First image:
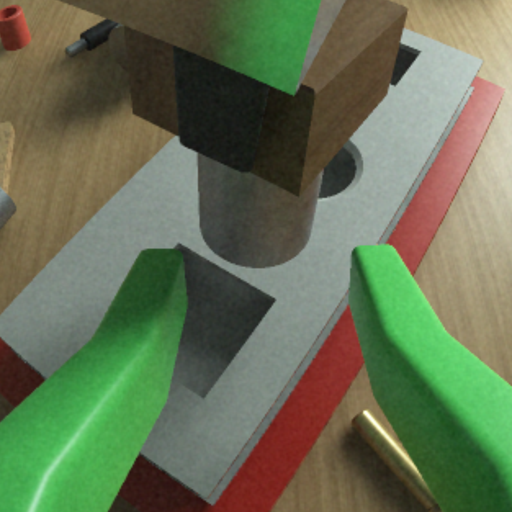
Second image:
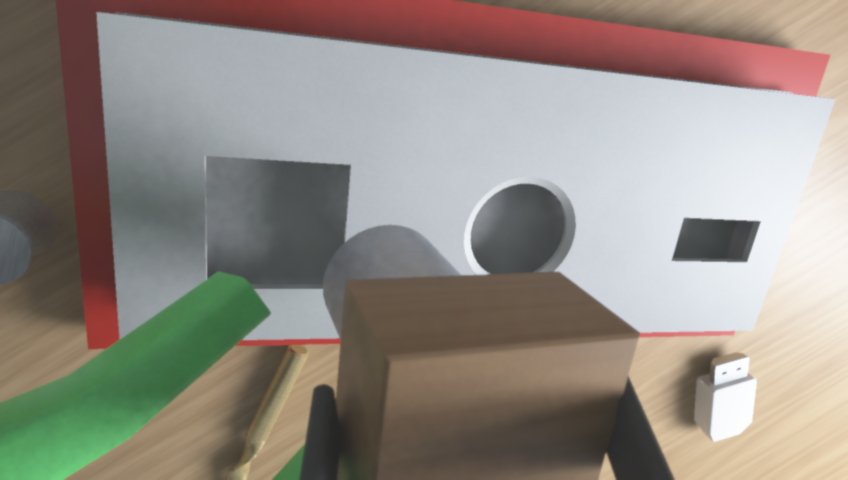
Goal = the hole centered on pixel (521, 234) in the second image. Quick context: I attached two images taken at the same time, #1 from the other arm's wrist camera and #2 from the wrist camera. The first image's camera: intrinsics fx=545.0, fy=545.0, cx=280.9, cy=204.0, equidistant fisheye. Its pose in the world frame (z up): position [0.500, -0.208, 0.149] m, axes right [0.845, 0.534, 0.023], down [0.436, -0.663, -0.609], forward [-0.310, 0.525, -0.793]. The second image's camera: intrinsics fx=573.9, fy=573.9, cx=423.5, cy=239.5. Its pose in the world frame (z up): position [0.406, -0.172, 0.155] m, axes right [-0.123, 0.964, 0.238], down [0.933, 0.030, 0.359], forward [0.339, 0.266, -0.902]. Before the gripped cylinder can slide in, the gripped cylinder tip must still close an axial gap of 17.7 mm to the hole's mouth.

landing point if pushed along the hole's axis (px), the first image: (256, 262)
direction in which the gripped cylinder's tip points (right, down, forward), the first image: [-0.09, 0.68, 0.73]

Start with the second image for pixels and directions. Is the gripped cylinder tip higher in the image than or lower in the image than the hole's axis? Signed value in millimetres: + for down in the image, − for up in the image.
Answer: 0.7

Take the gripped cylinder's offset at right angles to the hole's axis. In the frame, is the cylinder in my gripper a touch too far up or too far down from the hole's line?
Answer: down

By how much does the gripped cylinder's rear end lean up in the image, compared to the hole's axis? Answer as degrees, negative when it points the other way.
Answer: -1

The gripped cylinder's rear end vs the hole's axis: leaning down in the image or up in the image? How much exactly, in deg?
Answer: down, 1°
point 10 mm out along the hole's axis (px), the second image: (537, 249)
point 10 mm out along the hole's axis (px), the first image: (315, 138)
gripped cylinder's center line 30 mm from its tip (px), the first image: (264, 121)
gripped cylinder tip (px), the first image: (255, 222)
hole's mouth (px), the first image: (312, 161)

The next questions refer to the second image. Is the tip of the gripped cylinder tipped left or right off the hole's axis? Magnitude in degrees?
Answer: left, 6°
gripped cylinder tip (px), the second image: (383, 282)
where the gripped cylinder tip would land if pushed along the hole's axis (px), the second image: (370, 251)

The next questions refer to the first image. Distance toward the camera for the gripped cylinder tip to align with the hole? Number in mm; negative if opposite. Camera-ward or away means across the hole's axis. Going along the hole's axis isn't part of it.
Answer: -36.2

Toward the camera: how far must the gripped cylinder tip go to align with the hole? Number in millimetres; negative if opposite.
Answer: -36.2
